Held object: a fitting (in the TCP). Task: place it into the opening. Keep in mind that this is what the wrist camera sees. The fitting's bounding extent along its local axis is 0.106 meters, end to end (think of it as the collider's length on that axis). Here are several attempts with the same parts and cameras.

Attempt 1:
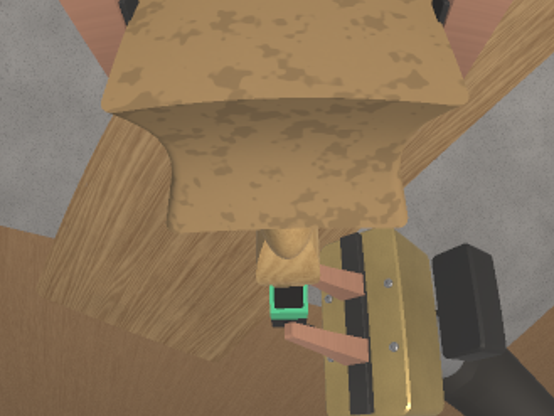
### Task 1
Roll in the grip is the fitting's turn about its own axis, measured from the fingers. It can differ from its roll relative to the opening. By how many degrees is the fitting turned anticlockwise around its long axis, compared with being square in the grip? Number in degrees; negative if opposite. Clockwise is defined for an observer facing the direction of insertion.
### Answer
3
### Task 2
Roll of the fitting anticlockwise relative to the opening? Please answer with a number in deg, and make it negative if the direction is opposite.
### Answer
0
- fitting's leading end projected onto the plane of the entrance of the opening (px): [288, 286]

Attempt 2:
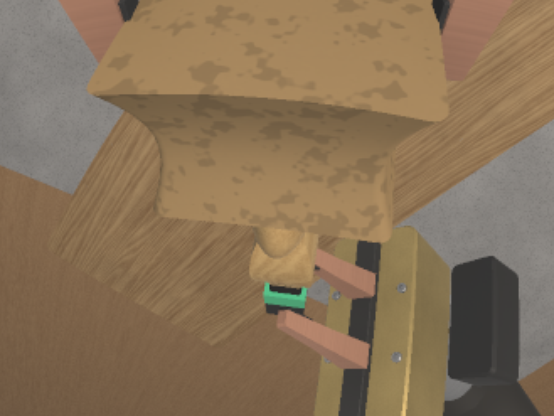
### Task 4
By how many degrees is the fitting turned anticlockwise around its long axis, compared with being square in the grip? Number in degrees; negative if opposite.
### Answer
-7
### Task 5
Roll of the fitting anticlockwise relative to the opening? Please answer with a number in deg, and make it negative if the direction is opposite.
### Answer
0
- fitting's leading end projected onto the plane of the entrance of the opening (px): [288, 269]
